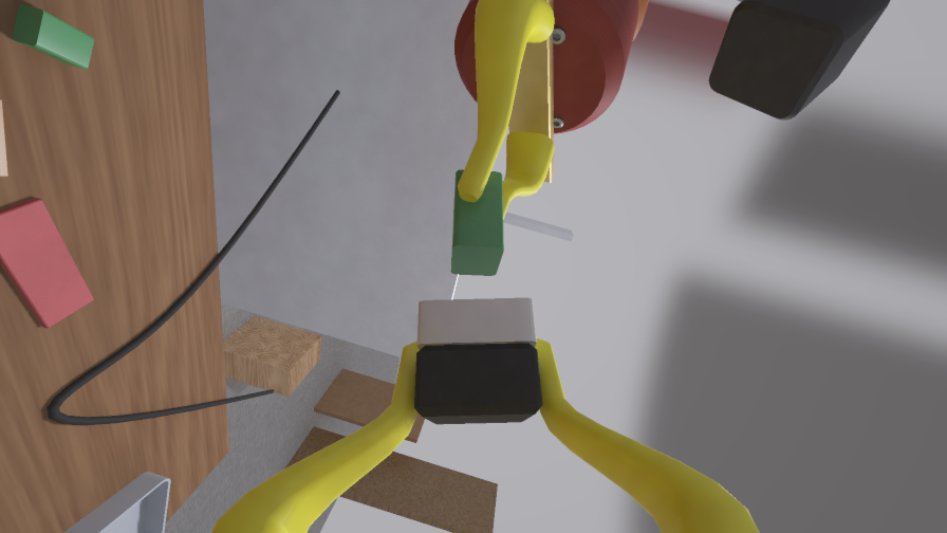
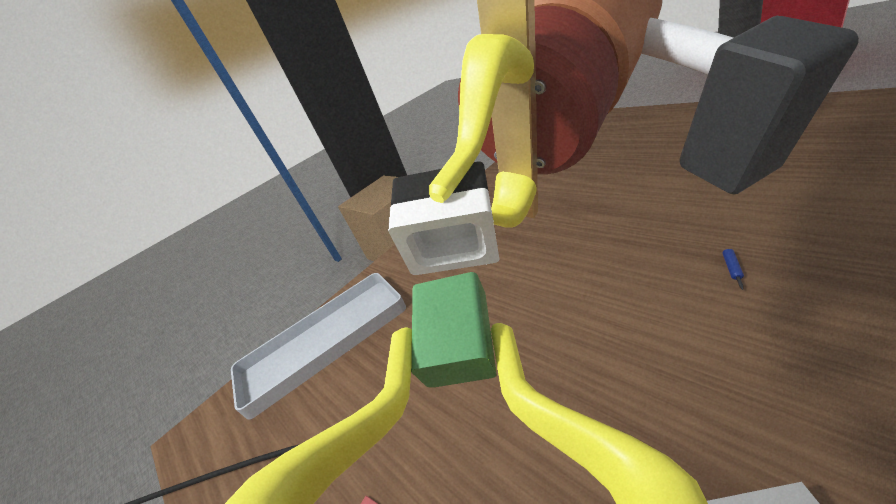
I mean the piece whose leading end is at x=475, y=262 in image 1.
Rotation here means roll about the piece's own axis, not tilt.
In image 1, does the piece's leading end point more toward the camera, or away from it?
Toward

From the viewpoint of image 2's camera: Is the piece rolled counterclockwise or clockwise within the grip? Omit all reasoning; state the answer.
Counterclockwise

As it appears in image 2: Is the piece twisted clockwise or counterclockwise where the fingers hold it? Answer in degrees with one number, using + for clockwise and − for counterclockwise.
-16

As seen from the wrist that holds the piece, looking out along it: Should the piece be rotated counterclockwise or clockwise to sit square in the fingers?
Clockwise
